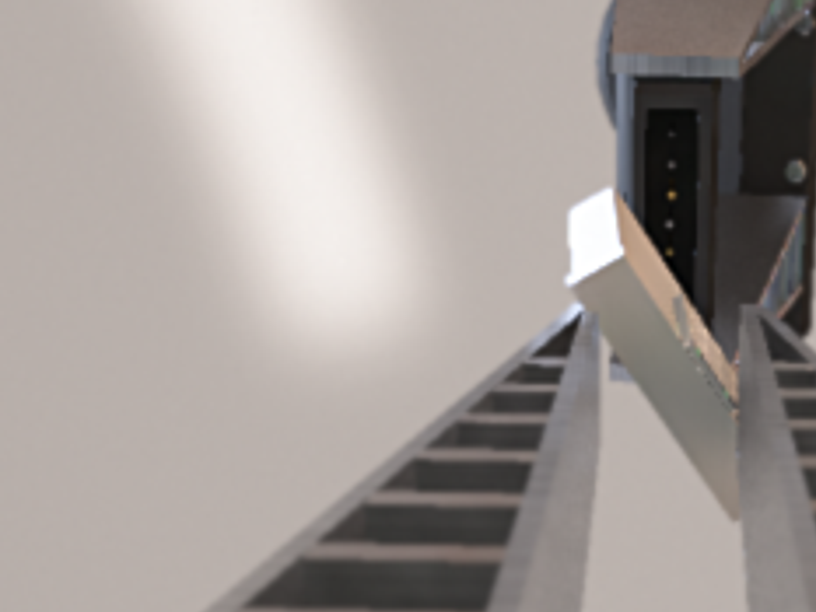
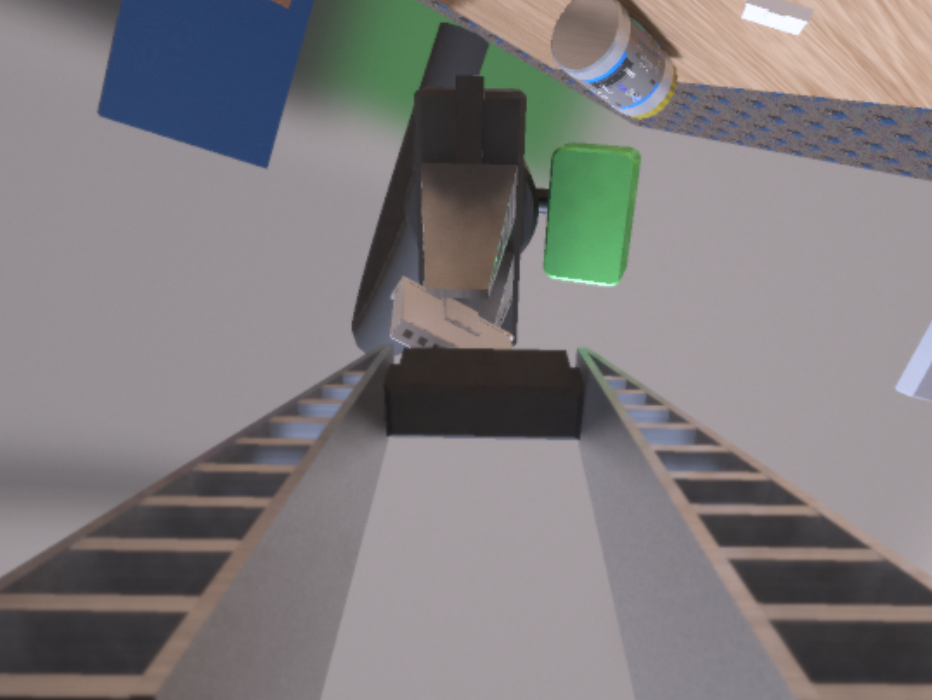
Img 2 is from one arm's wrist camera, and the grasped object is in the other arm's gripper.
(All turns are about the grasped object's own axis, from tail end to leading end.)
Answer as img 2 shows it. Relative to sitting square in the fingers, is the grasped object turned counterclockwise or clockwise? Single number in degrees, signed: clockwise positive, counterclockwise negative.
31.4

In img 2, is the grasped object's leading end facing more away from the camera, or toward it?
Toward

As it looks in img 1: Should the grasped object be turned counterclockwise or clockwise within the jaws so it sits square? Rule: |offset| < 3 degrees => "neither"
Clockwise
